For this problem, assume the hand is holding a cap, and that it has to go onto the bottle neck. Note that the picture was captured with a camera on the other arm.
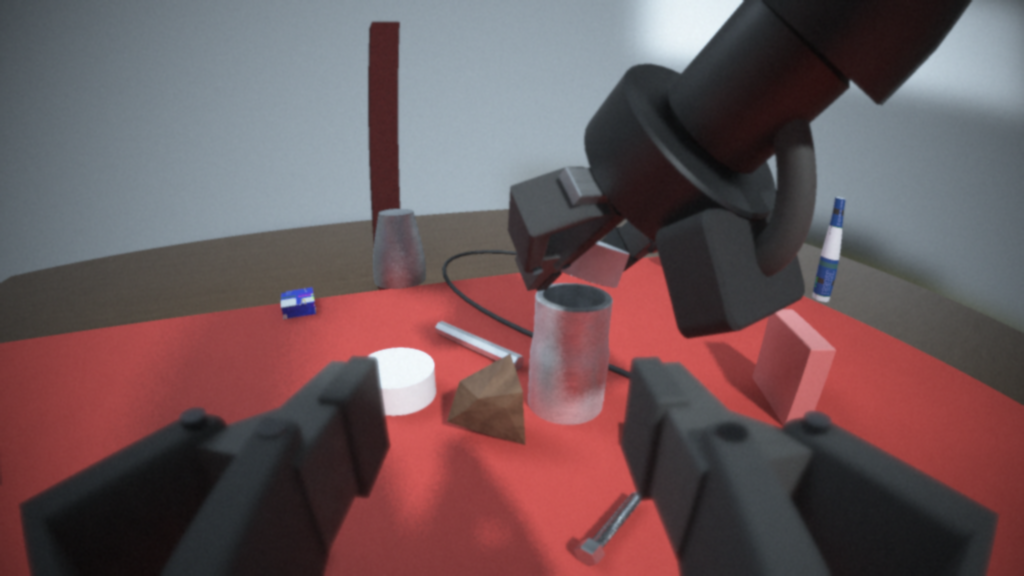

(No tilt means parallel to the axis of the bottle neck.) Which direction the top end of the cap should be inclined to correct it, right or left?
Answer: It should be inclined to the left.
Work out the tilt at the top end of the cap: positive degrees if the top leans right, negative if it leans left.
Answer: +15°
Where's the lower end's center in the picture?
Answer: (577, 272)
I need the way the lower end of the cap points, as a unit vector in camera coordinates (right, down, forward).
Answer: [-0.31, 0.93, 0.20]
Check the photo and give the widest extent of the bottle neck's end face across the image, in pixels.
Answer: 74
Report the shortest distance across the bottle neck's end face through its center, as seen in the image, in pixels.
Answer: 27
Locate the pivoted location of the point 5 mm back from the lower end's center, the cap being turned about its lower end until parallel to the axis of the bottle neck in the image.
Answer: (577, 263)
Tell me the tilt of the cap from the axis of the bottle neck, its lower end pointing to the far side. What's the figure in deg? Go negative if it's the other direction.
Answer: -11
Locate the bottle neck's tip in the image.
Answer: (574, 295)
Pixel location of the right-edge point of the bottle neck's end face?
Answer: (611, 298)
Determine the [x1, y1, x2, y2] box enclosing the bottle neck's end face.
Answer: [537, 282, 611, 310]
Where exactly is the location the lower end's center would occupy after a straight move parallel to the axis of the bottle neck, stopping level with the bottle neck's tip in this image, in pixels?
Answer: (576, 289)
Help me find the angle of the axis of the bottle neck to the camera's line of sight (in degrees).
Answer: 69
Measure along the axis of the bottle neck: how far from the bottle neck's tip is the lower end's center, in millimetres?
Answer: 9.4 mm
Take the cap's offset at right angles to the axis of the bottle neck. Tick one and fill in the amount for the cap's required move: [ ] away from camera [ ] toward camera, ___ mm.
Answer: Toward camera, 8.9 mm
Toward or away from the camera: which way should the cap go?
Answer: Toward the camera
